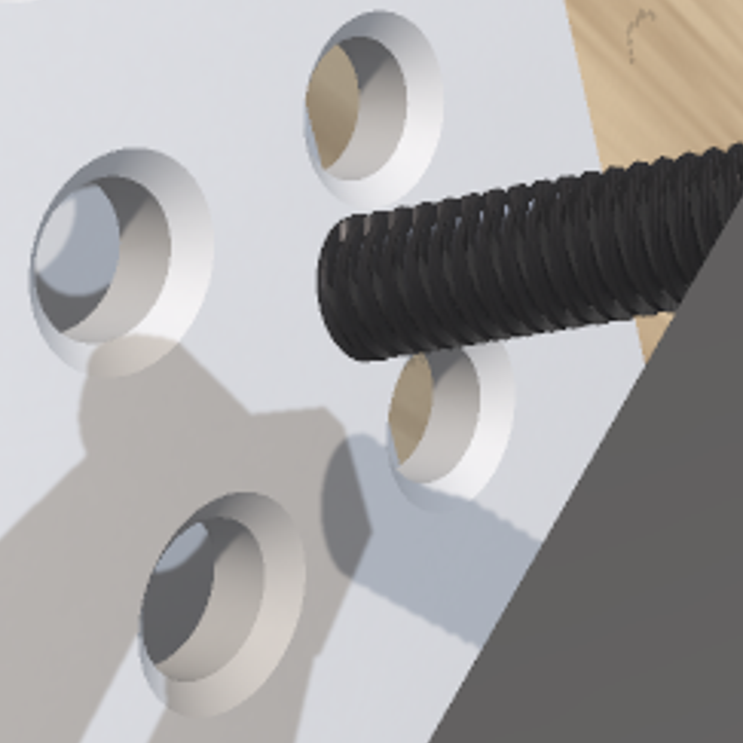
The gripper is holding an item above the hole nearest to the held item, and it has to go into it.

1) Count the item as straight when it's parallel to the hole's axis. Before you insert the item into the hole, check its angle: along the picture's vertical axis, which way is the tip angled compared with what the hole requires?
Down

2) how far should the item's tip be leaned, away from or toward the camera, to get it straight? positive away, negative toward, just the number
+9°

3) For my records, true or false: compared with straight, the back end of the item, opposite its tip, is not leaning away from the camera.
False
